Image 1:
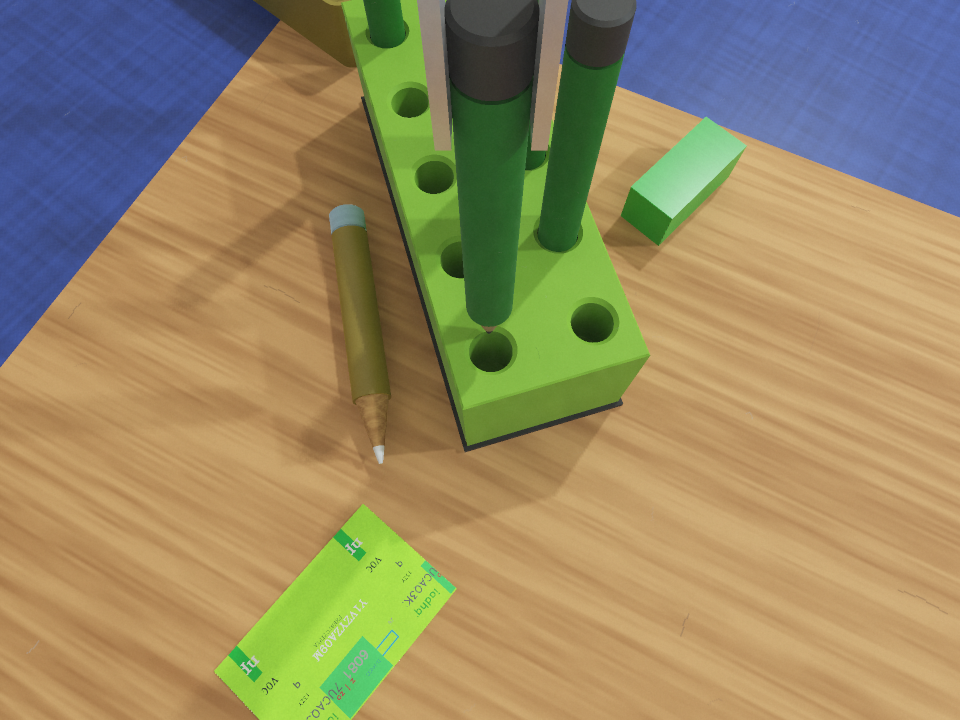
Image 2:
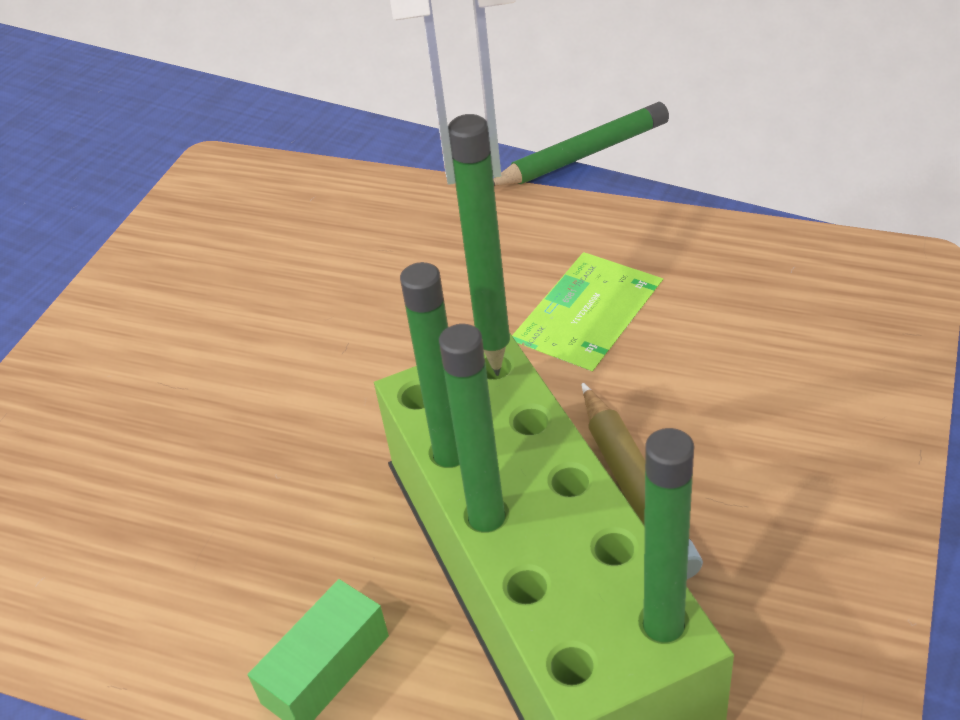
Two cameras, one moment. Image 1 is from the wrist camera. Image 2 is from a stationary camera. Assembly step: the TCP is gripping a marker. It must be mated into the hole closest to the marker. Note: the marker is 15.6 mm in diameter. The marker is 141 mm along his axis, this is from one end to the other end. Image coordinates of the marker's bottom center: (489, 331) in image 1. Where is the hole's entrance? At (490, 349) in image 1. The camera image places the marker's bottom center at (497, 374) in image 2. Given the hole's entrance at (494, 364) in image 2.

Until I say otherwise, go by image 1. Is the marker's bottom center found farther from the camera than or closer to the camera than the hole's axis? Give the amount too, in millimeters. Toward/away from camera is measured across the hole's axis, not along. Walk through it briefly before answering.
Image 1: bottom at (489, 331), hole at (490, 349)
Image 2: bottom at (497, 374), hole at (494, 364)
Let g be the gap along the axis, d the offset away from image 1's camera, and s the offset to the right in image 1
s ≈ -0.7 mm
In image 1 it looks 6.6 mm out along the axis: 0.35 g + 0.94 d = 6.6
In image 2 it looks -4.8 mm out along the axis: 0.71 g - 0.71 d - 0.02 s = -4.8
Solving: g = 0.2 mm, d = 7.0 mm
Answer: 7.0 mm farther

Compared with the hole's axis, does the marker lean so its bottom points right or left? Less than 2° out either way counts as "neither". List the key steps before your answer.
Bottom at (489, 331)
50 mm back along its center line: (489, 268)
If it were straight, that would be at (489, 268)
The difference has a component of 0.0 px left
At about 3.38 px/mm, that's 0.0 / 3.38 = 0.0 mm
Its top leans asin(0.0 / 50) = 0° that way
Answer: neither
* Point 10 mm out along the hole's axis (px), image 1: (490, 339)
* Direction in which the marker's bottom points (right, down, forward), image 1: [0.00, 0.34, 0.94]
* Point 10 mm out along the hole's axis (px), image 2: (492, 350)
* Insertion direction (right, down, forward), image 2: [0.09, 0.70, 0.70]
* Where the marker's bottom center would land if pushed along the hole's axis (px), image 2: (497, 375)
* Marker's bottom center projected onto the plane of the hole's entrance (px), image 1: (489, 332)
